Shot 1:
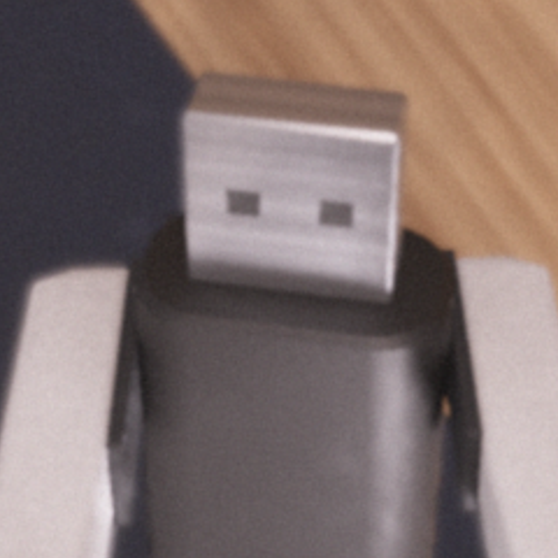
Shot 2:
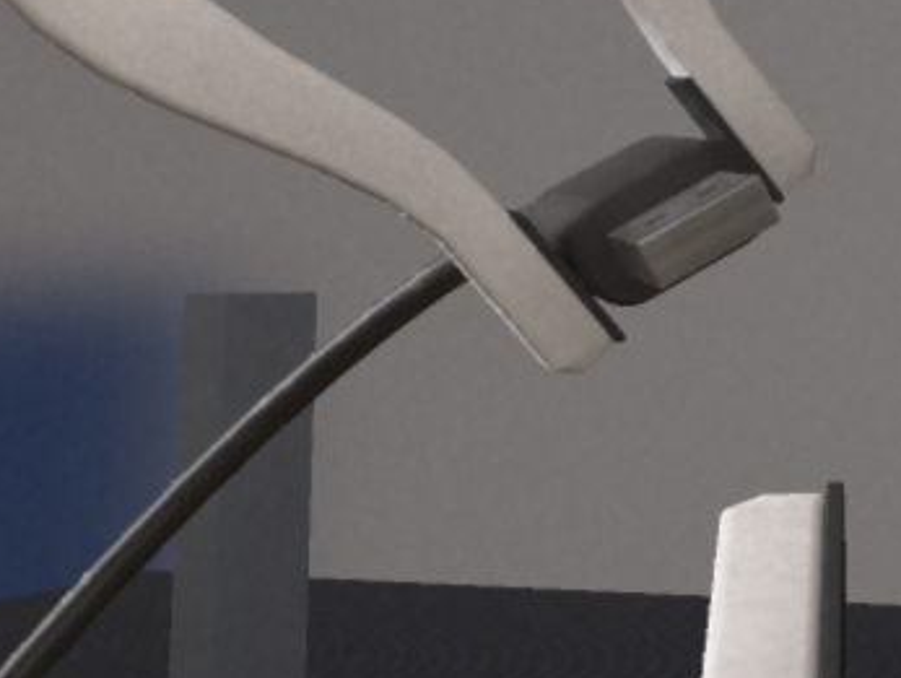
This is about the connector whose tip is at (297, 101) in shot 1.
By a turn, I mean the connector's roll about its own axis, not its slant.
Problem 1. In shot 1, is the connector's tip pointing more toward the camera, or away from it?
toward

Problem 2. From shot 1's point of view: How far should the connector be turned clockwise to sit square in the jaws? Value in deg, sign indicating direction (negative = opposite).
-11

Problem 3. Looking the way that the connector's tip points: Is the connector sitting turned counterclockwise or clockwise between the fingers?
counterclockwise

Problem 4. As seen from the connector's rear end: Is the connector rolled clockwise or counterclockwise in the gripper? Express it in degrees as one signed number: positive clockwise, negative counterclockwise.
-11
